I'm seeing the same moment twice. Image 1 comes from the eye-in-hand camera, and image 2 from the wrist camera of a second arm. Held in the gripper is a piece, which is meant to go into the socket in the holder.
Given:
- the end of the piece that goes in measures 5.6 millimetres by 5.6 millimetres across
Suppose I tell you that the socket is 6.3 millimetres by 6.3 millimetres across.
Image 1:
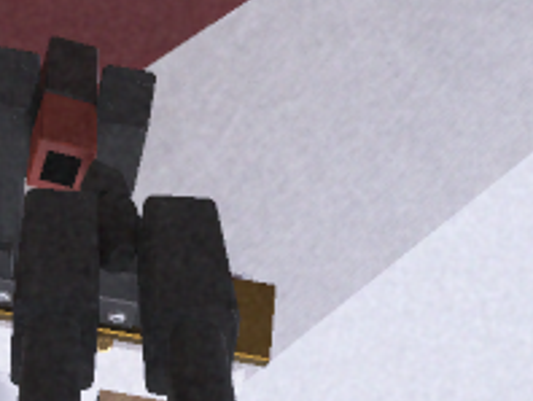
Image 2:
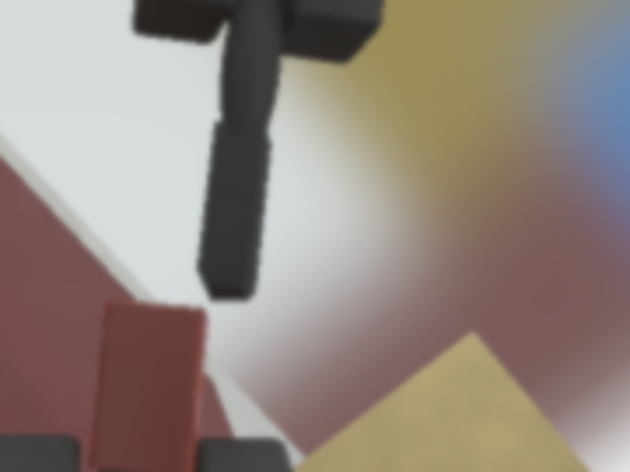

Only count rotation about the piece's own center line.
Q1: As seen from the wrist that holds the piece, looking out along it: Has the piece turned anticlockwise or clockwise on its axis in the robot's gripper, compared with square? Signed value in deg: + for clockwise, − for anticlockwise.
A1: +23
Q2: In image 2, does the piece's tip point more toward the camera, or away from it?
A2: Toward
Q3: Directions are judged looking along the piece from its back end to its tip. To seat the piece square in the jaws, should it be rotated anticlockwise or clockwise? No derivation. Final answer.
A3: Anticlockwise
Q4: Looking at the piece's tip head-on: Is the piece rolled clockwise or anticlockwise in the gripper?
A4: Anticlockwise
